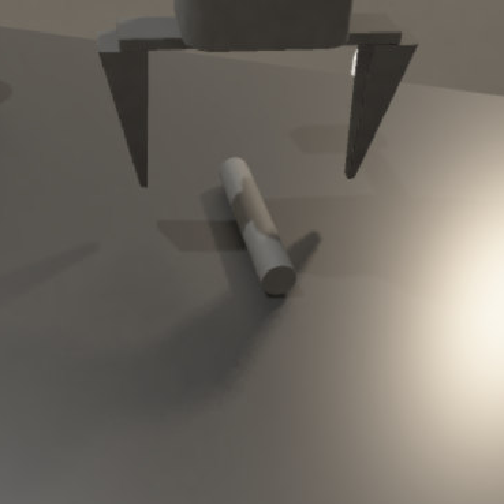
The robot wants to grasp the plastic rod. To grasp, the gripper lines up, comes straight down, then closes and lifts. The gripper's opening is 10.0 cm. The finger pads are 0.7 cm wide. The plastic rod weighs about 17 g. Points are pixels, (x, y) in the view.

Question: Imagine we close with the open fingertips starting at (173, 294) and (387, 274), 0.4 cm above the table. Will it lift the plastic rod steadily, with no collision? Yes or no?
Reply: Yes
